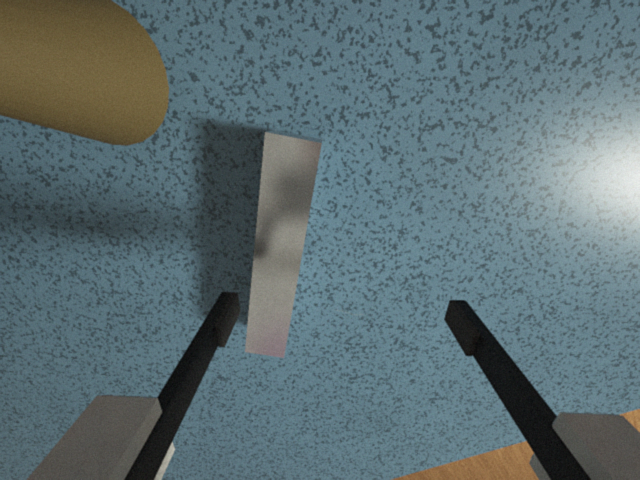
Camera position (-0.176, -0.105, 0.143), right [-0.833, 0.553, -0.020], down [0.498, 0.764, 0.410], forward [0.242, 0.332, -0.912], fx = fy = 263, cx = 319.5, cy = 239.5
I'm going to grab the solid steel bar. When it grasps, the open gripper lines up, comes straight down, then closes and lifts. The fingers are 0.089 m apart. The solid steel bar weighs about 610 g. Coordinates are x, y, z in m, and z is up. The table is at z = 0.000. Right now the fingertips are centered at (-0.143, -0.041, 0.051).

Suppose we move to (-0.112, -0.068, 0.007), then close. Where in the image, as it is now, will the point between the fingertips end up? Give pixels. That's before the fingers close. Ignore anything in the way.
(266, 247)

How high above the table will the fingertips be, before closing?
0.007 m

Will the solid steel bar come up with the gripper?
Yes.
